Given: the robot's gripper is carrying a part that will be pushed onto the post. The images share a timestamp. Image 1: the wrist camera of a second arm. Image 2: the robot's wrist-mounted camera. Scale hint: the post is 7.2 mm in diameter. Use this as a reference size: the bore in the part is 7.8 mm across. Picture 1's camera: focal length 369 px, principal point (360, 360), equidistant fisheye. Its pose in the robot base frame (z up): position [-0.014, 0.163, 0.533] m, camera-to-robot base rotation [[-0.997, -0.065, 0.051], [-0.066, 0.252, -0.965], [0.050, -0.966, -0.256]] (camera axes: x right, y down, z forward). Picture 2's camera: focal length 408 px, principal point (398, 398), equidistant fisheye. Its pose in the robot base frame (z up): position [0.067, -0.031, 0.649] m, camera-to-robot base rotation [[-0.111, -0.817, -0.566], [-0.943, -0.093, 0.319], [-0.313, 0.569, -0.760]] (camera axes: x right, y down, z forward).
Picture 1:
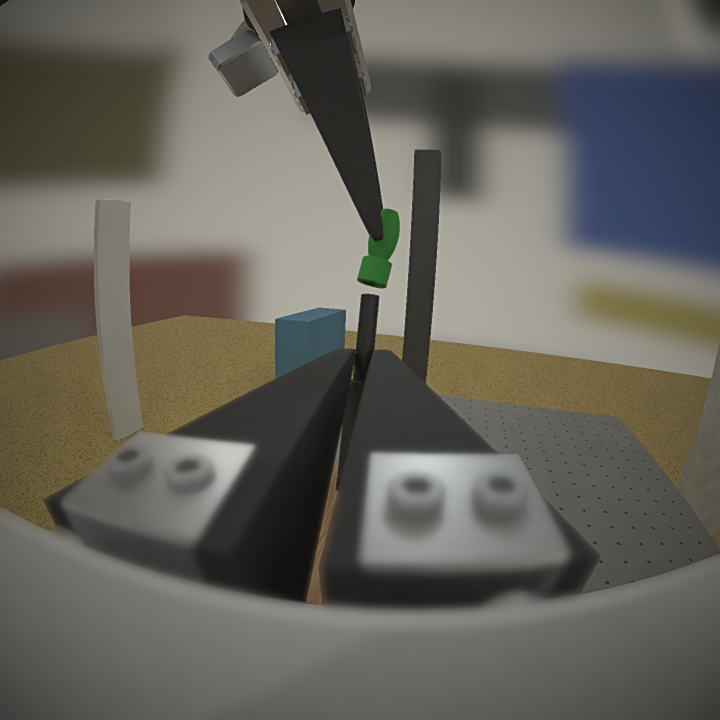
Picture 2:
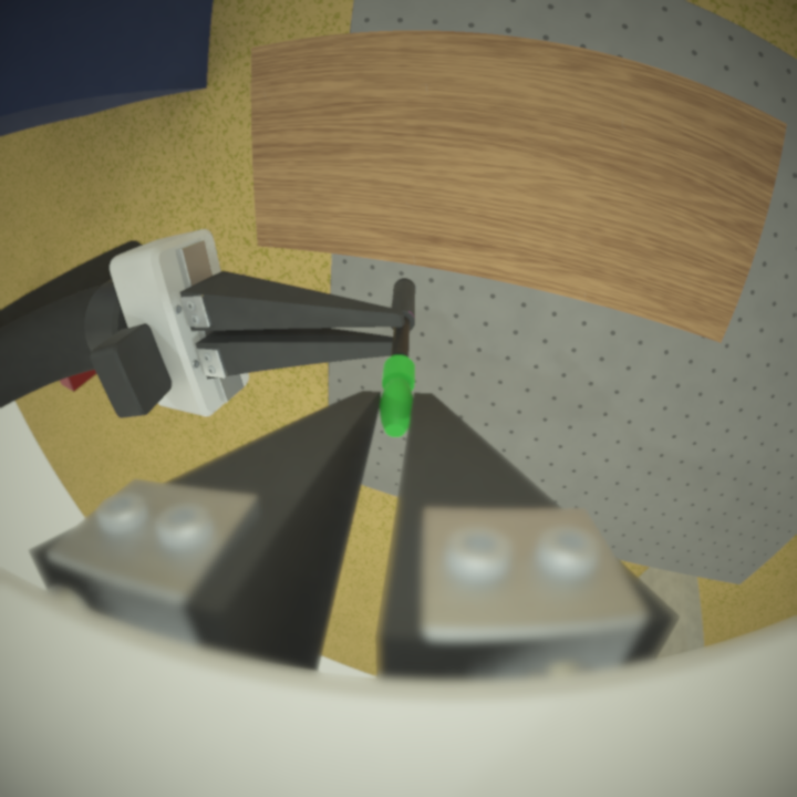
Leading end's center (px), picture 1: (371, 284)
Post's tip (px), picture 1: (370, 295)
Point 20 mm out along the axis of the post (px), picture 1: (375, 246)
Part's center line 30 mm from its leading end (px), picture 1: (389, 214)
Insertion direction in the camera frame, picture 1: [-0.10, 1.00, -0.02]
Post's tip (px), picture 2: (399, 360)
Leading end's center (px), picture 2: (399, 366)
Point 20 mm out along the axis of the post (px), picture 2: (397, 390)
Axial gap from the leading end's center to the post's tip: 4.6 mm
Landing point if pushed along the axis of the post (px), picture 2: (399, 360)
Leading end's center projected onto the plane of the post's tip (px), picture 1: (370, 295)

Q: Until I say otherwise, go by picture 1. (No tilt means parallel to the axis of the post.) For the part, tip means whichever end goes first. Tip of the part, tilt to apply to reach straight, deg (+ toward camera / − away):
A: 2°

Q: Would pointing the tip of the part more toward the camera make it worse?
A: No

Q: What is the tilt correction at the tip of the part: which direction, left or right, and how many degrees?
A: Right, 9°

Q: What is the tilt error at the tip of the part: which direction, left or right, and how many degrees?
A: Left, 9°
